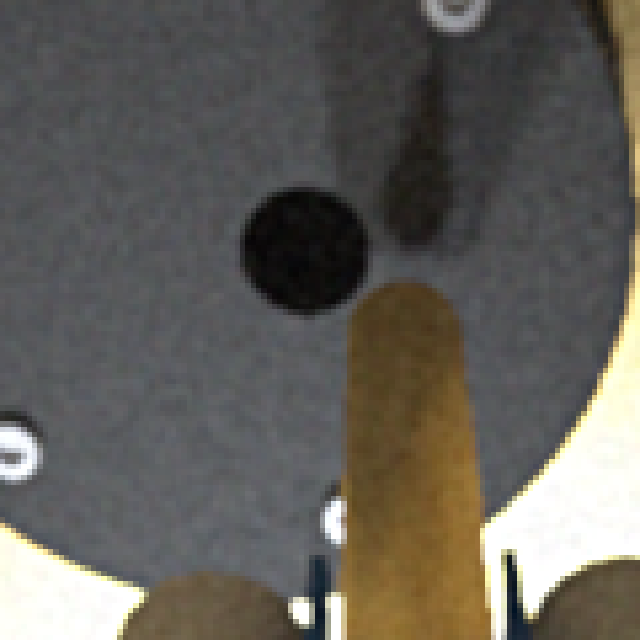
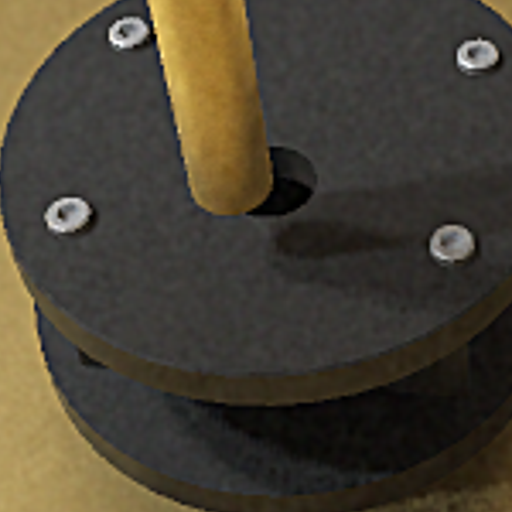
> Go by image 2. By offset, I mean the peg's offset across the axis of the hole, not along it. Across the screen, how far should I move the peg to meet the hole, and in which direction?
5 mm to the right
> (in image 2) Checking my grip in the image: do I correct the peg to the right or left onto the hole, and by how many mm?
Right, 5 mm
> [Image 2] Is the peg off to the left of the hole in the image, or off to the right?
It's off to the left.
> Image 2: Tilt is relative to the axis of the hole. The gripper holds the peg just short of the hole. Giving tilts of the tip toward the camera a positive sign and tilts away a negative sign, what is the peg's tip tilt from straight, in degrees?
-4°
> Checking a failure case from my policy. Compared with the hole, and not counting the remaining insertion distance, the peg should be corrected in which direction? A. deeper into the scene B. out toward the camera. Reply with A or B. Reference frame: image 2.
A
